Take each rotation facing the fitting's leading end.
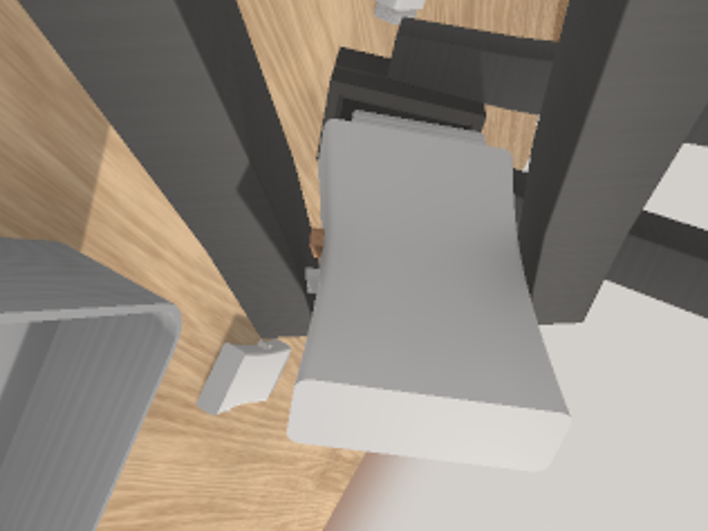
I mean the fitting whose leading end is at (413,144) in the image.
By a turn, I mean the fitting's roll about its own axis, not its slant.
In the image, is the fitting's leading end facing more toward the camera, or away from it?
Away

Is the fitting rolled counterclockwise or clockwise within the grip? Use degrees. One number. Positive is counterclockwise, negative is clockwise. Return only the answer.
15
